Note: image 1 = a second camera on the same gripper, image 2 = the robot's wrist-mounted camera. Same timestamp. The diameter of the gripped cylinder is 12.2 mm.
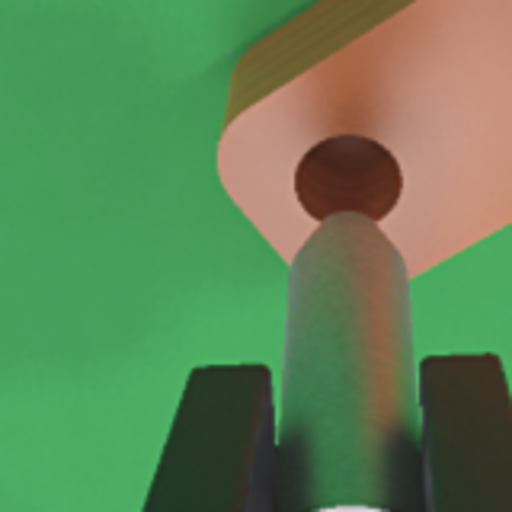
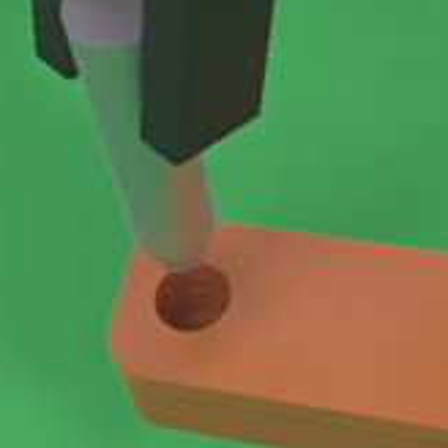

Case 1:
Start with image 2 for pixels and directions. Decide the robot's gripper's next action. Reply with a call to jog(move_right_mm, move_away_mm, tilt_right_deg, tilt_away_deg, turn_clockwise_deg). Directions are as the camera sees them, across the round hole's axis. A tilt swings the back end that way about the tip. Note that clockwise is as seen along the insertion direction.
jog(0.1, 0.0, 0, 0, 0)
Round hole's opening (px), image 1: [348, 183]
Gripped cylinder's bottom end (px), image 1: [348, 241]
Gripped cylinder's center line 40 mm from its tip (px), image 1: [350, 506]
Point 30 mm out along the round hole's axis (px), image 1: [348, 339]
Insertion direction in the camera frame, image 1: [0.00, -0.54, 0.84]
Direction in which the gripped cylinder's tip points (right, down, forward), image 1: [-0.01, -0.54, 0.84]
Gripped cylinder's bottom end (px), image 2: [180, 251]
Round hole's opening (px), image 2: [192, 297]
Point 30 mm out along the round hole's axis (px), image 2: [160, 174]
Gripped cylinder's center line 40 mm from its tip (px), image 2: [127, 47]
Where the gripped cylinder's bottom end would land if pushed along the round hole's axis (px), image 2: [192, 297]
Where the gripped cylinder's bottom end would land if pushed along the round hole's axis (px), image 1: [348, 183]

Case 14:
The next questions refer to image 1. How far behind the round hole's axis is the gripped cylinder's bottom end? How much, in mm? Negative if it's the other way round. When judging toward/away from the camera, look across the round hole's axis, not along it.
0.0
